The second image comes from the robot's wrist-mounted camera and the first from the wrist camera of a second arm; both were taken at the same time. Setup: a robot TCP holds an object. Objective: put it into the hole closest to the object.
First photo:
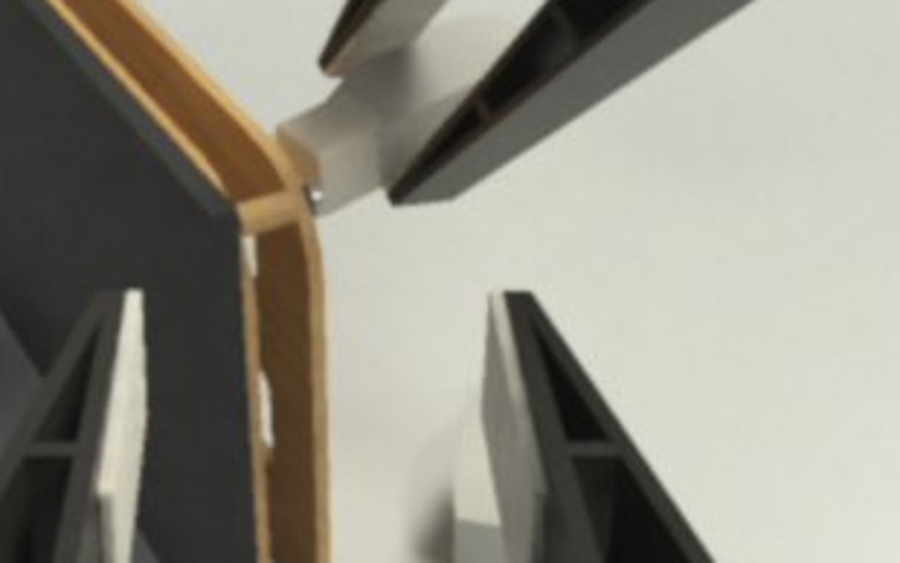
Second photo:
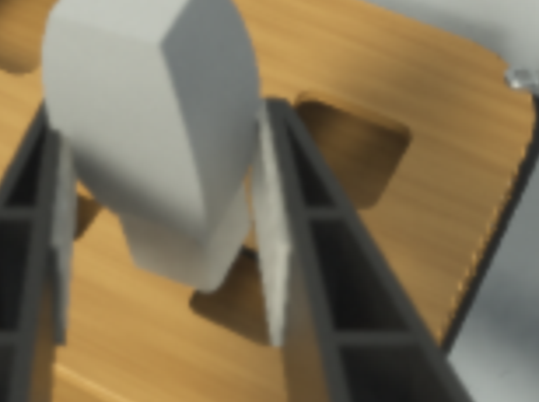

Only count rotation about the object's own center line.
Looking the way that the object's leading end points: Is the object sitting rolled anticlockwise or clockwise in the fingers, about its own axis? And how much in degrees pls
clockwise, 28°
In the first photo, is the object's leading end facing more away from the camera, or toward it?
toward
